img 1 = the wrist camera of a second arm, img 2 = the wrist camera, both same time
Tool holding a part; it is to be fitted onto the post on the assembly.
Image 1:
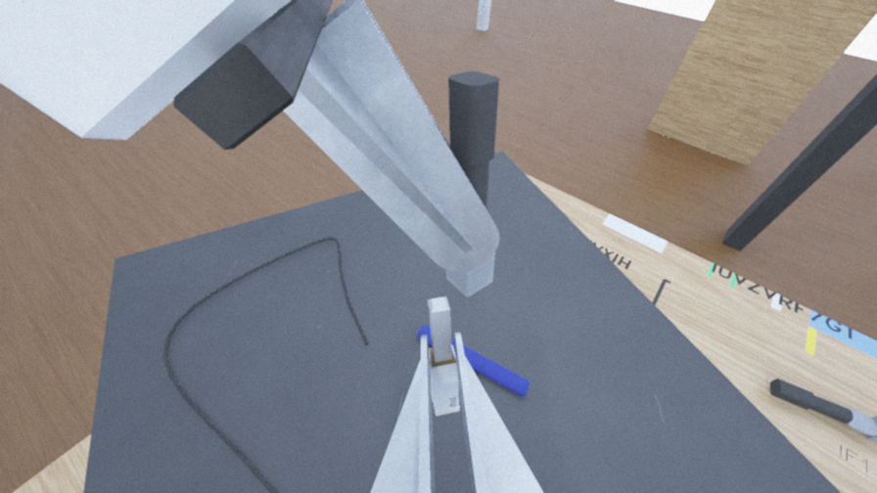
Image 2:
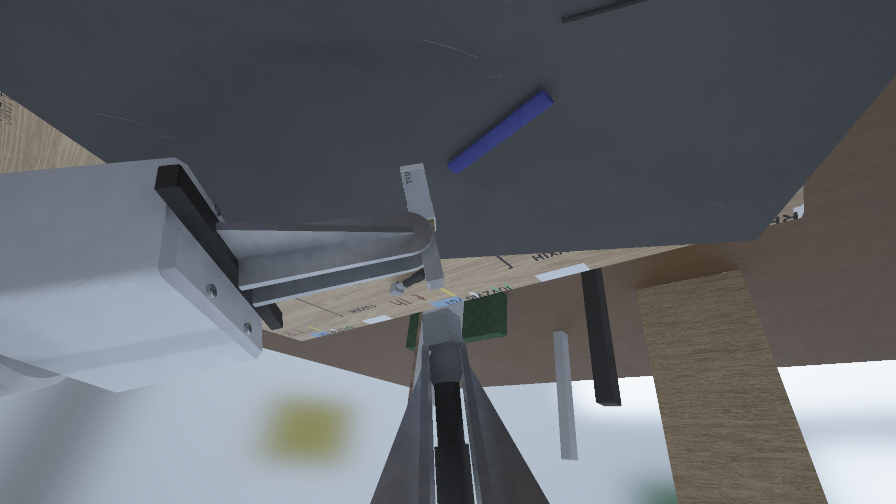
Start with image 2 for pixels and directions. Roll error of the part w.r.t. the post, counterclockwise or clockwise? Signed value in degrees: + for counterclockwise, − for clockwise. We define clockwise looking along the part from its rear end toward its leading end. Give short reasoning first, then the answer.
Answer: Across its leading end, its midline runs from (428, 319) to (454, 312)
Matched to the post, that would run from (426, 317) to (455, 314)
So it's rolled about 26° counterclockwise
Answer: 26
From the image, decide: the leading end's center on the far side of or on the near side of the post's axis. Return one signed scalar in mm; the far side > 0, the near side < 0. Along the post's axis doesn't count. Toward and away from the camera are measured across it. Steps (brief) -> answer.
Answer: Image 2: leading end at (441, 315), post at (436, 286)
Image 1: leading end at (469, 279), post at (438, 302)
Let g be the gap along the axis, d the offset away from image 2's camera, and s the offset to the right in image 2
s ≈ -0.6 mm
In image 2 it looks 13.2 mm out along the axis: 0.9 g + 0.44 d = 13.2
In image 1 it looks 12.1 mm across the axis (right is positive): 0.98 d - 0.19 s = 12.1
Solving: g = 8.7 mm, d = 12.2 mm
Answer: 12.2
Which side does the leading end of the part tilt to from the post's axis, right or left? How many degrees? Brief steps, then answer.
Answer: Leading end at (441, 315)
50 mm back along its center line: (451, 443)
If it were straight, that would be at (467, 440)
The difference has a component of 16.4 px left
At about 2.73 px/mm, that's 16.4 / 2.73 = 6.0 mm
Its rear end leans asin(6.0 / 50) = 7° that way, so its leading end points right
Answer: 7° right
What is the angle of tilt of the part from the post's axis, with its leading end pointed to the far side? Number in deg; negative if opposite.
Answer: 1
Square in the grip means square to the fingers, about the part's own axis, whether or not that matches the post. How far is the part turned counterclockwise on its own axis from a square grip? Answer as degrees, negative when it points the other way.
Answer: 26
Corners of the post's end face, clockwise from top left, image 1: (431, 299), (443, 297), (446, 305), (433, 307)
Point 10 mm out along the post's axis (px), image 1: (437, 282)
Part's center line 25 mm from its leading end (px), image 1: (470, 227)
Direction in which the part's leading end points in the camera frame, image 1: [0.03, 0.76, 0.65]
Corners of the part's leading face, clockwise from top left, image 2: (421, 314), (447, 307), (460, 316), (435, 323)
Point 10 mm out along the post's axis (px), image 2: (441, 307)
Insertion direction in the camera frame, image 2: [-0.21, -0.84, 0.50]
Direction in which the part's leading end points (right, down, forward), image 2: [-0.10, -0.84, 0.53]
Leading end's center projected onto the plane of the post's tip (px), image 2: (437, 298)
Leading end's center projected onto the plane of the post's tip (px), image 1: (469, 297)
